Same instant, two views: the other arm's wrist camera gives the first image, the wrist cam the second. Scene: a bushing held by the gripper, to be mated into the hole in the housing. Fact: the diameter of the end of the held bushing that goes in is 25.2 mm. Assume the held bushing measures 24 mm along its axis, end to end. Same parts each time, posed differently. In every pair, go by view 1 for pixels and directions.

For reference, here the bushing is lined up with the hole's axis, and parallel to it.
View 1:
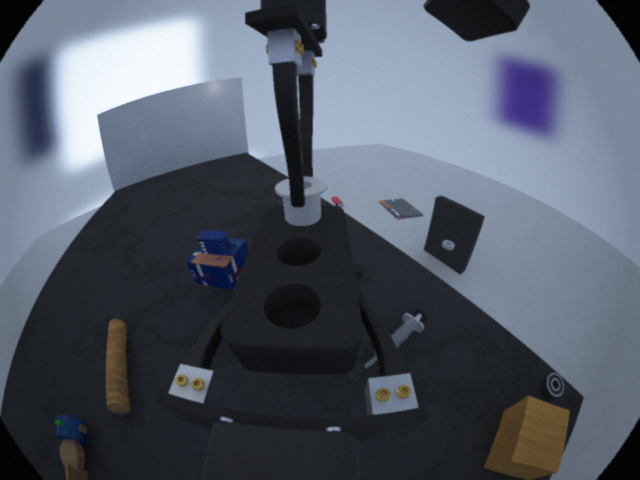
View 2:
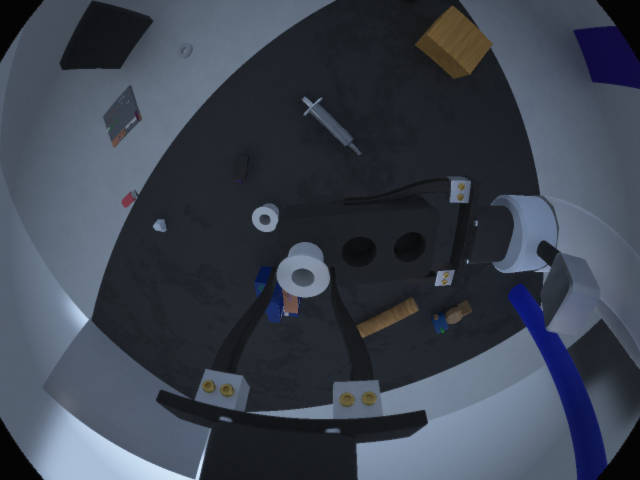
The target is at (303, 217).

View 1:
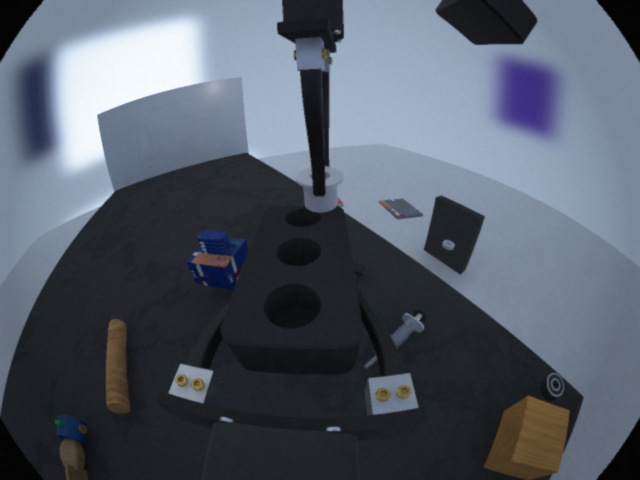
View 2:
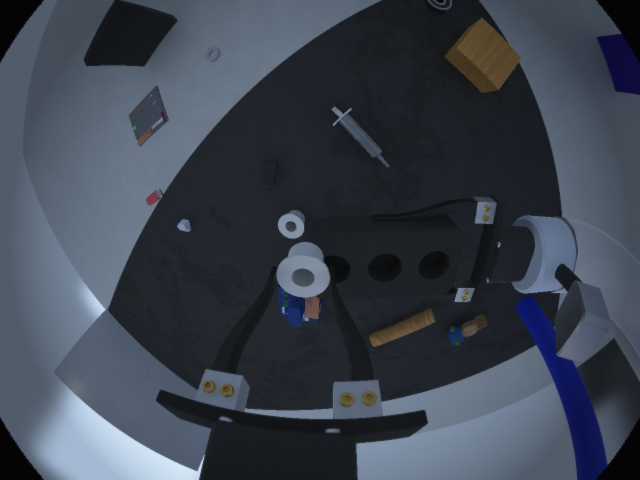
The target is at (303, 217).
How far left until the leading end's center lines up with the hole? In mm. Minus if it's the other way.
14
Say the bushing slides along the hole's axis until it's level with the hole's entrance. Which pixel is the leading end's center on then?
(321, 204)
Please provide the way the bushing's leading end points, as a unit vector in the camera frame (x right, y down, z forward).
[0.04, 0.75, 0.66]

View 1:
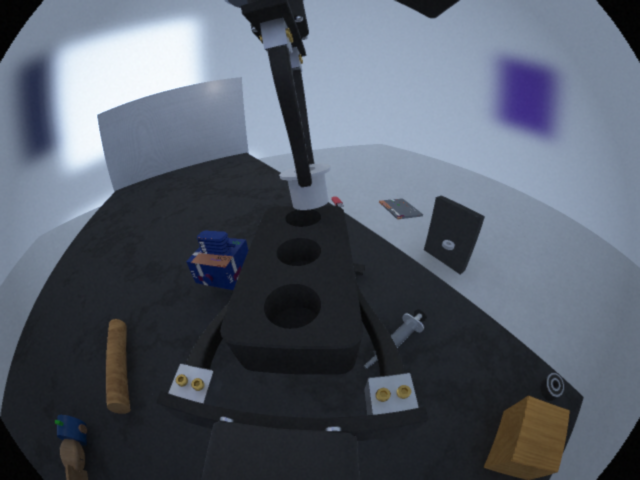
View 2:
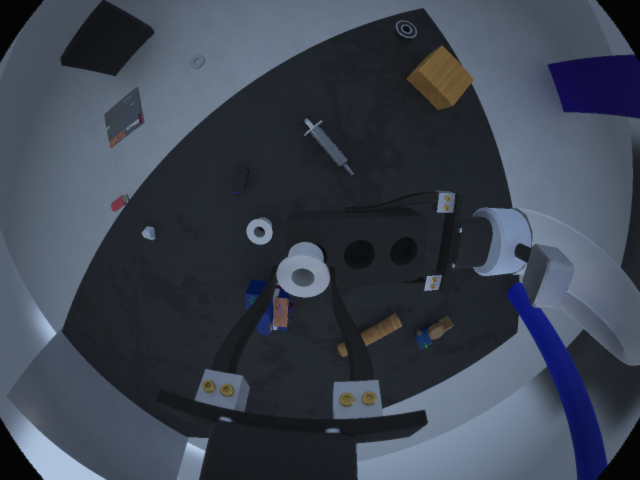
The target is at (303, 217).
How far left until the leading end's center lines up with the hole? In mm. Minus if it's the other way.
6
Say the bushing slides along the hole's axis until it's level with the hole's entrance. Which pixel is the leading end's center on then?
(311, 214)
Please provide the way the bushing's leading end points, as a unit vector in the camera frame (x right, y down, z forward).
[0.15, 0.86, 0.49]
